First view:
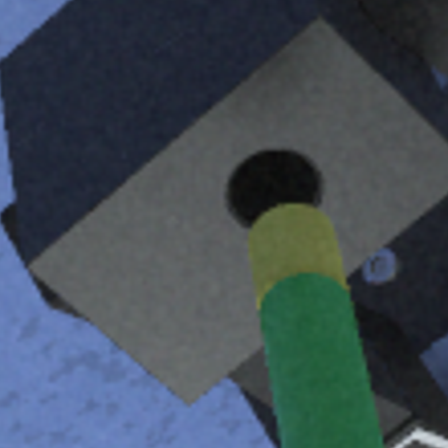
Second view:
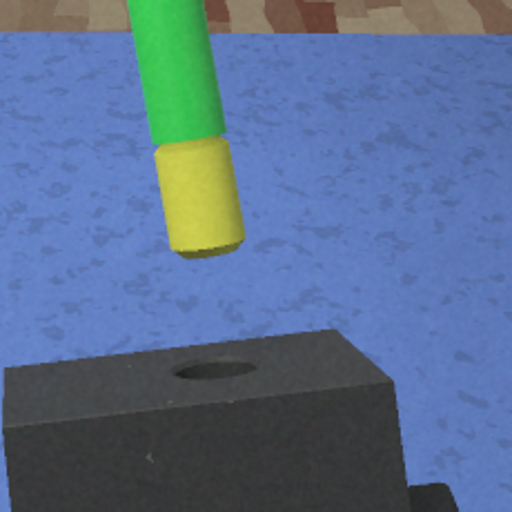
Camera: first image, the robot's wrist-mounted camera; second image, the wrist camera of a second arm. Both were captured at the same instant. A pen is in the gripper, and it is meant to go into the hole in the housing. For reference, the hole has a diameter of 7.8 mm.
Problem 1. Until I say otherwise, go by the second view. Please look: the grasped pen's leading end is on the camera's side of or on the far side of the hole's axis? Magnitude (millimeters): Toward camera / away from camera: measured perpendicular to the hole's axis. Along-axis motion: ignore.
Far side, 1.8 mm

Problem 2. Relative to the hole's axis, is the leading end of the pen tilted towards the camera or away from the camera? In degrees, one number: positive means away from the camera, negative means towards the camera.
-1

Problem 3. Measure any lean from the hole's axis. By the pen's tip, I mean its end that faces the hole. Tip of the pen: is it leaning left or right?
Right.

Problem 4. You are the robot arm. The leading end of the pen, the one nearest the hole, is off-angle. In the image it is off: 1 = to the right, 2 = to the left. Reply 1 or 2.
1

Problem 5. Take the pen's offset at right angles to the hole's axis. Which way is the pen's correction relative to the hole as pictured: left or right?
Left
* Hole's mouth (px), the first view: [274, 191]
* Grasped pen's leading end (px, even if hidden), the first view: [290, 235]
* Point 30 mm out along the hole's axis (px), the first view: [335, 386]
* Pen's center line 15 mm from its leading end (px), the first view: [310, 338]
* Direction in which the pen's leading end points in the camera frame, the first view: [-0.09, -0.48, 0.87]
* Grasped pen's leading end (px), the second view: [210, 252]
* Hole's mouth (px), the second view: [215, 367]
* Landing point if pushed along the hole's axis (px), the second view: [223, 362]
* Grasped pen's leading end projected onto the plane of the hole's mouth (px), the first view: [270, 172]

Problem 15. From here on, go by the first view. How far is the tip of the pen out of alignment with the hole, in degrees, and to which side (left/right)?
3 degrees, right

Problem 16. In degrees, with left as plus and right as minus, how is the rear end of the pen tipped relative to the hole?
+3°
